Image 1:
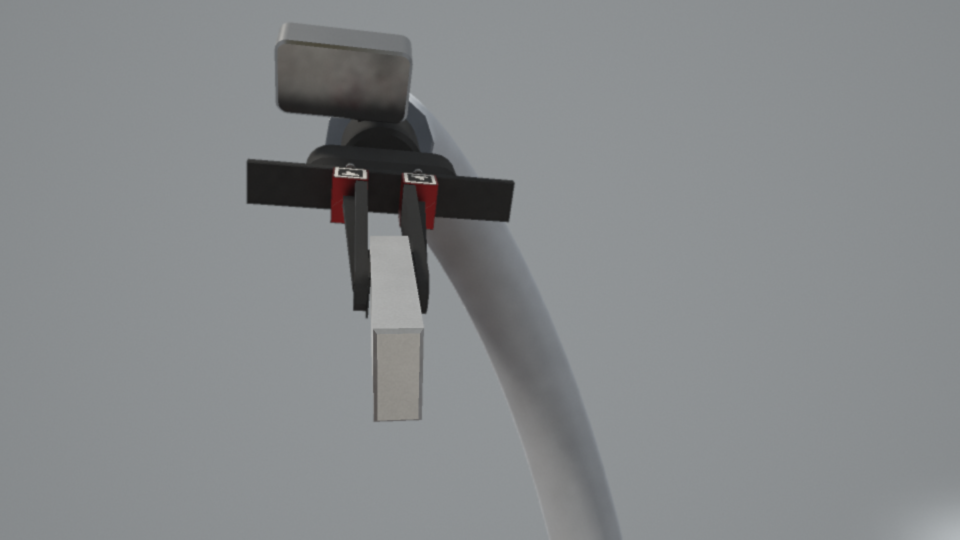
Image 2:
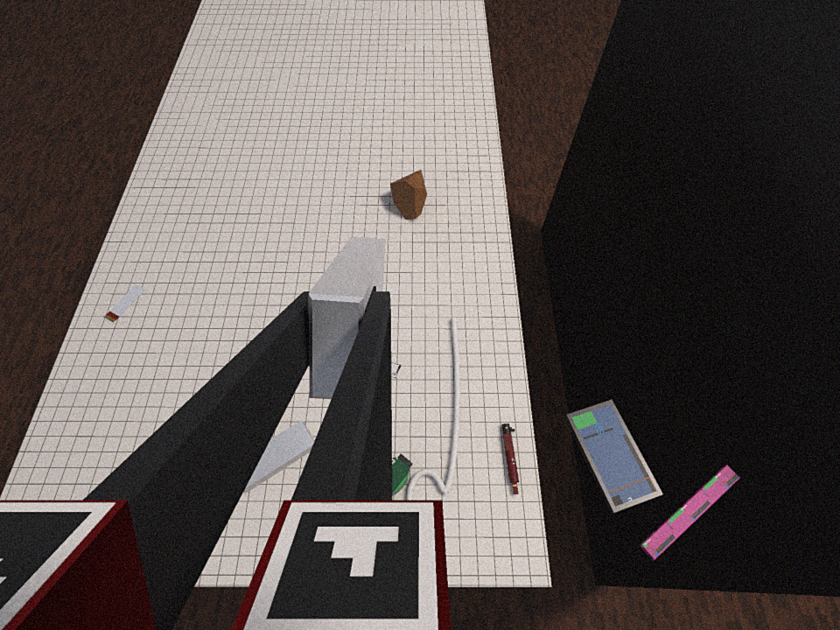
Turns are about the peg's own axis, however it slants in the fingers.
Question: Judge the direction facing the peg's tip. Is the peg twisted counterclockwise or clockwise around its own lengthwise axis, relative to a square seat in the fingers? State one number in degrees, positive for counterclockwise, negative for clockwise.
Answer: 4.1
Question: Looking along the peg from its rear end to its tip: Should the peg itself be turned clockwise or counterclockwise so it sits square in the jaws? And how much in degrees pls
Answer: Counterclockwise, 4.1 degrees
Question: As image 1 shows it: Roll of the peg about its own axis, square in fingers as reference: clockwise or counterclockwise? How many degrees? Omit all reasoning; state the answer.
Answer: Counterclockwise, 4.1 degrees
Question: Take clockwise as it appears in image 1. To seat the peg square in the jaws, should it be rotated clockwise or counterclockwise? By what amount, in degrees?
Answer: Clockwise, 4.1 degrees
